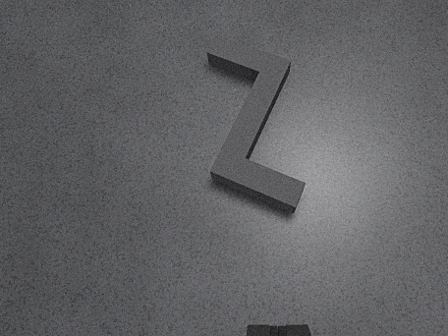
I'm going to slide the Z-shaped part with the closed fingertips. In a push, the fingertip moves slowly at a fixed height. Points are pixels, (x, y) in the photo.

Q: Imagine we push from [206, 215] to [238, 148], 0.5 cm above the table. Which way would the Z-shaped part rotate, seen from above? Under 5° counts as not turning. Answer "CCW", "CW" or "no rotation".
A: no rotation
